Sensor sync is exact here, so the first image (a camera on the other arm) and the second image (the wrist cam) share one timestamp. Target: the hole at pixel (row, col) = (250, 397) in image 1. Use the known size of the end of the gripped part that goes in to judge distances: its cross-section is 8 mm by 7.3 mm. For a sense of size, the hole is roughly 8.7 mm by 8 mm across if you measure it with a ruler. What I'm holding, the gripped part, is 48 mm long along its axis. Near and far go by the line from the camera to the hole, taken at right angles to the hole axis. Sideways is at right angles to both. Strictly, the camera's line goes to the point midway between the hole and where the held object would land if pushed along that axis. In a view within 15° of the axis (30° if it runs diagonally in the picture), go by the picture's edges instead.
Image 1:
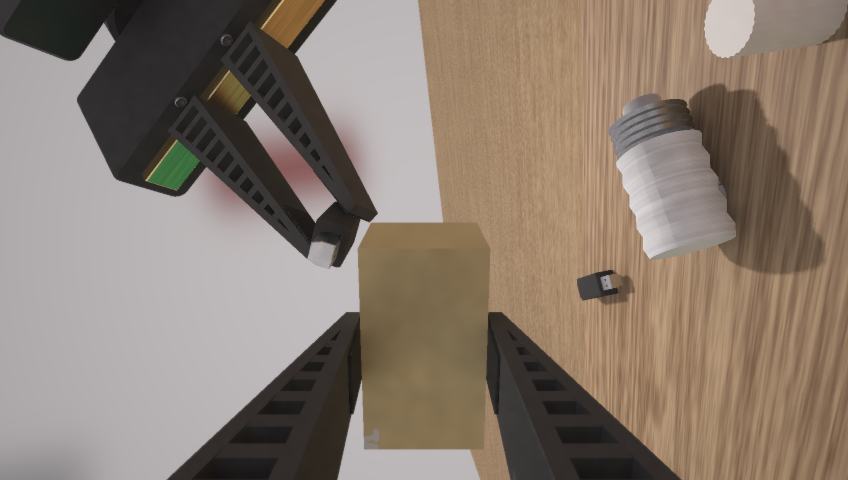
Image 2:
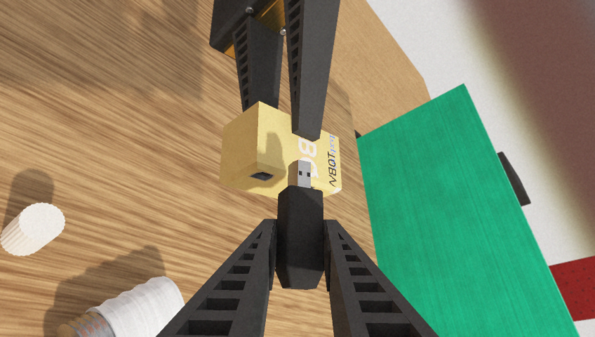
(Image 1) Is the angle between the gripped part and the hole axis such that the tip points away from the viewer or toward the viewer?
away
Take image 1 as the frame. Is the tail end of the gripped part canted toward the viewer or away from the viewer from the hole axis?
toward
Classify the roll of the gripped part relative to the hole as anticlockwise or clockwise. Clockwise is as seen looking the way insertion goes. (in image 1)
anticlockwise
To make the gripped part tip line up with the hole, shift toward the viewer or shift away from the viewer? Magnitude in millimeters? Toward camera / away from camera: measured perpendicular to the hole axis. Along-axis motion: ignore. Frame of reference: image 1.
12.1 mm toward
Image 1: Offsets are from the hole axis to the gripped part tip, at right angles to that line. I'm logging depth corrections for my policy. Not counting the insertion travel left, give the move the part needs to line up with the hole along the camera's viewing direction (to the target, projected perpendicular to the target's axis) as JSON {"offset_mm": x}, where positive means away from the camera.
{"offset_mm": -12.1}
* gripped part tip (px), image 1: (320, 254)
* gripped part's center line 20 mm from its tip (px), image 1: (333, 237)
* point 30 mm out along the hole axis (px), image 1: (402, 229)
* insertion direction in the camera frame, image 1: [0.00, 0.23, -0.97]
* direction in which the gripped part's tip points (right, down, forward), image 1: [-0.01, 0.26, -0.97]
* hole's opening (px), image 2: (262, 176)
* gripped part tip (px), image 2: (300, 164)
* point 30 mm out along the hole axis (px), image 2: (260, 242)
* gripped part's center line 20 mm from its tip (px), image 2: (300, 211)
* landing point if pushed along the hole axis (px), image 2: (300, 160)
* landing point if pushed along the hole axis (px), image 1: (319, 255)
